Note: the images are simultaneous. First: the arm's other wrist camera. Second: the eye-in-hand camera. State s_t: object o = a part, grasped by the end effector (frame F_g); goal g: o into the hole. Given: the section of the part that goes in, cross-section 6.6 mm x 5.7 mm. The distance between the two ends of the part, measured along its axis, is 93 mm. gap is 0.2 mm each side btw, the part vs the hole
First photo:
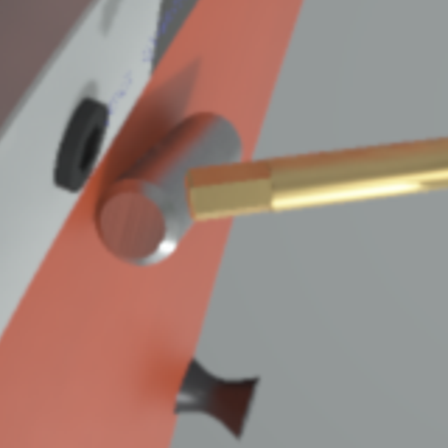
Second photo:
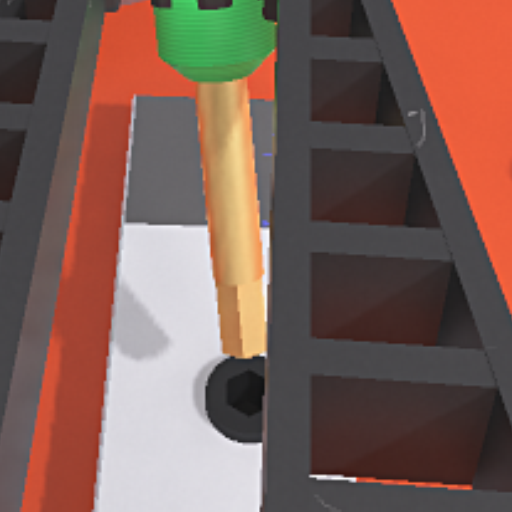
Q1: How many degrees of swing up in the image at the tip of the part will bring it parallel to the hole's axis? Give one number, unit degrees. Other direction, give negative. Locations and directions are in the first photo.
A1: +27

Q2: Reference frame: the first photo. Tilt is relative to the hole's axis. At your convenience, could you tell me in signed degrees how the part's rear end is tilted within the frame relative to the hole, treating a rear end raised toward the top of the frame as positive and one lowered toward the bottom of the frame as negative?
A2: +27°

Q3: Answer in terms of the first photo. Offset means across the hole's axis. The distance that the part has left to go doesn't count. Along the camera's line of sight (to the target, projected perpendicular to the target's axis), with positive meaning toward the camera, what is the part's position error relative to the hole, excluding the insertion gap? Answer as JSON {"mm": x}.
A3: {"mm": 2.2}

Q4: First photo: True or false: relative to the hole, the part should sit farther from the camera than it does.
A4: True

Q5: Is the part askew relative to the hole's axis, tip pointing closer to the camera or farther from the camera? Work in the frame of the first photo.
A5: Closer

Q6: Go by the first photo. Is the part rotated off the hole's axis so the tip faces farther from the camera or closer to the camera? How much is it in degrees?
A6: 15° closer
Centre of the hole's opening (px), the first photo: (90, 148)
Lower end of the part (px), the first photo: (188, 195)
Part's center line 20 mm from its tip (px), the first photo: (345, 175)
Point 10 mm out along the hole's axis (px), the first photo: (162, 175)
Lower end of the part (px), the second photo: (245, 348)
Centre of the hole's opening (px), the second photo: (249, 392)
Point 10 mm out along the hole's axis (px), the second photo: (251, 350)
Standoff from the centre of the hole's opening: 14.2 mm
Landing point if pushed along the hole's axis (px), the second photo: (242, 408)
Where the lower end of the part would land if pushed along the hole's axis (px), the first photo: (83, 155)
